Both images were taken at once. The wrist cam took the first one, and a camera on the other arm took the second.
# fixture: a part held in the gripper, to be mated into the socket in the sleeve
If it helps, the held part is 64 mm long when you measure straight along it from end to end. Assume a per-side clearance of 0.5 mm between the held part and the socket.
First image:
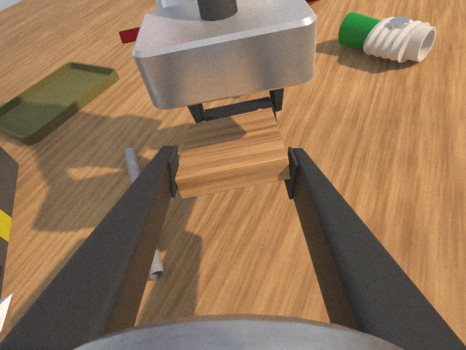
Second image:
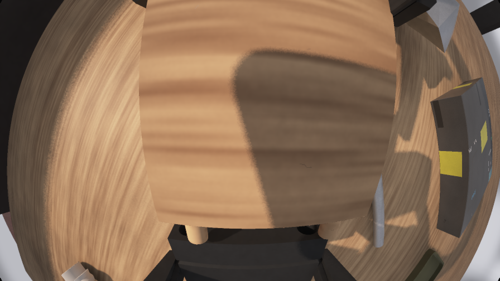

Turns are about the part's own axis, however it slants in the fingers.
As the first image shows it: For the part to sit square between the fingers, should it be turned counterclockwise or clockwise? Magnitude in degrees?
Clockwise, 14°
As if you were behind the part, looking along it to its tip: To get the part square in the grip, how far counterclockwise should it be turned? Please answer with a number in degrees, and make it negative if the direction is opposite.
-14
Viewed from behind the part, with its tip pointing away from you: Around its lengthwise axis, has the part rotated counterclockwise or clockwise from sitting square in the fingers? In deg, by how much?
Counterclockwise, 14°
